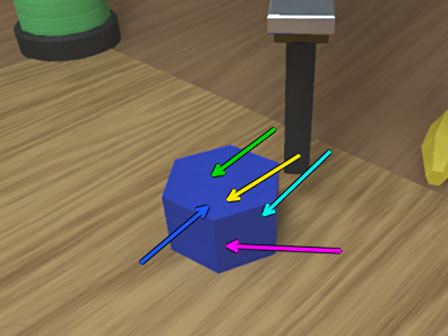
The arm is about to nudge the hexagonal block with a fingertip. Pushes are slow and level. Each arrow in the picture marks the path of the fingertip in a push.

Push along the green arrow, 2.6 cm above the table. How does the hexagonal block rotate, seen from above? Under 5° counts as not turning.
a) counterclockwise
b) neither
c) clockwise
a
